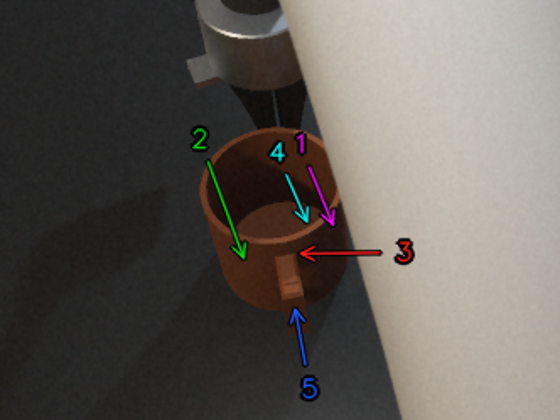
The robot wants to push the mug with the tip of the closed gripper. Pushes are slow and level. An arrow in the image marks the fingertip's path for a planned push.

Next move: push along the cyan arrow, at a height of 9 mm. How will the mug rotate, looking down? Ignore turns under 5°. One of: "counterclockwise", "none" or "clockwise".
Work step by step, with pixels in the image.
The push goes from (286, 174) to (306, 221).
In the image, it goes mostly down.
The center of mass is at (281, 233). Projected to the push's height, it's at (285, 253).
The push's line passes right of the center of mass.
Pushing down, right of the center of mass, turns it clockwise.
Answer: clockwise
